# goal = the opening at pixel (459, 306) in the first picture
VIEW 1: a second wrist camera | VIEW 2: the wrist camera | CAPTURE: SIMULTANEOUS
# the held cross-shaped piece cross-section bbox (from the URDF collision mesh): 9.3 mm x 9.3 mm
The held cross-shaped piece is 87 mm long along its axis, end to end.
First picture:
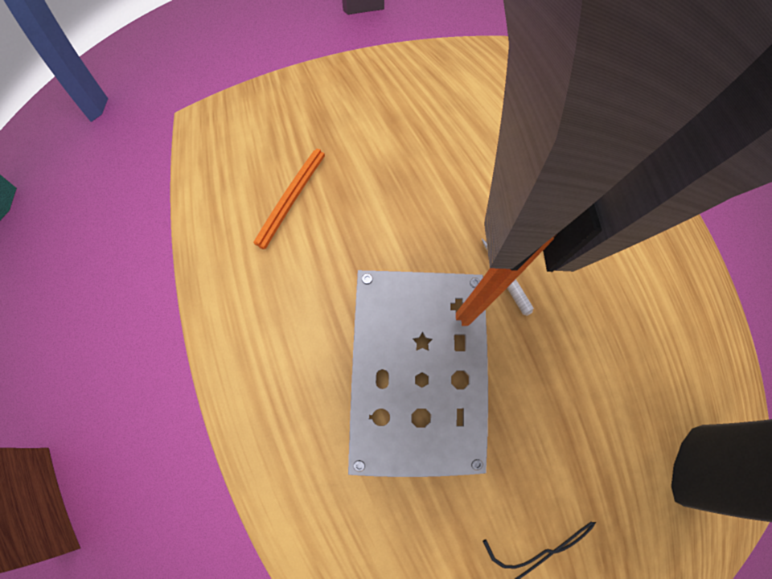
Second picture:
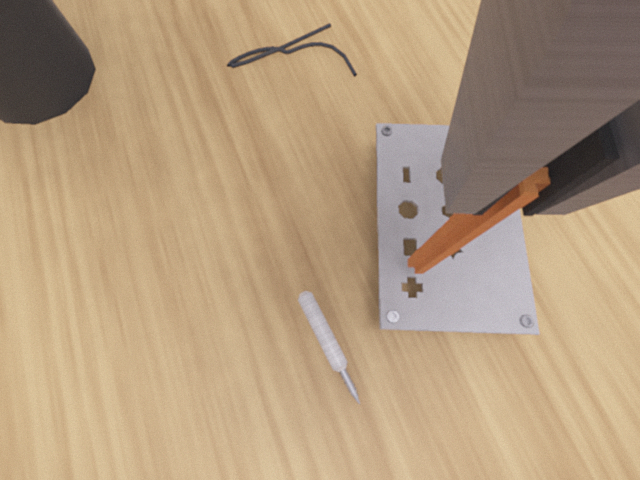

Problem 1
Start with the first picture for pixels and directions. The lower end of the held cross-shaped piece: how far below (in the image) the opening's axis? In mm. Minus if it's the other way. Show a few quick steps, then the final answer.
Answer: Tip at [464, 317], opening at [459, 306]
Gap along the axis ≈ 10.5 mm
Pushed straight in, it lands at [459, 321]
Its miss has a component of 15.3 px toward the bottom of the picture
Scale that way ≈ 1.81 px/mm
Offset = 15.3 / 1.81 = 8.5 mm
Answer: 8.5

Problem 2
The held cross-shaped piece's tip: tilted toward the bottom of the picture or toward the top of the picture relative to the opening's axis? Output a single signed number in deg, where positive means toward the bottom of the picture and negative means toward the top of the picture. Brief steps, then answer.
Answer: Tip at [464, 317]
50 mm back along its center line: [498, 277]
If it were straight, that would be at [498, 283]
The difference has a component of 5.7 px toward the top of the picture
At about 2.65 px/mm, that's 5.7 / 2.65 = 2.2 mm
Its rear end leans asin(2.2 / 50) = 3° that way, so its tip points toward the bottom of the picture
Answer: 3
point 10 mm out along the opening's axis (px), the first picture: [463, 301]
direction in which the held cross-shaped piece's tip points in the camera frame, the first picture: [-0.01, 0.36, 0.93]
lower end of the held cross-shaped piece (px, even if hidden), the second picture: [417, 263]
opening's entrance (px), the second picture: [412, 287]
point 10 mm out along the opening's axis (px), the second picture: [417, 282]
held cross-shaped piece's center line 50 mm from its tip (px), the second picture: [459, 229]
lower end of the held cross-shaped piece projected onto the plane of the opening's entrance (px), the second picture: [411, 269]

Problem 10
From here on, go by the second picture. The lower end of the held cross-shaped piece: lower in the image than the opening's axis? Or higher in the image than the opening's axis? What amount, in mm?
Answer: higher, 8.4 mm

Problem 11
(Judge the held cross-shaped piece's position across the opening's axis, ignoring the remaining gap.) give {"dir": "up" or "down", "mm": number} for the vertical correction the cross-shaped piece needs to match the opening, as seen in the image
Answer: {"dir": "down", "mm": 8.4}
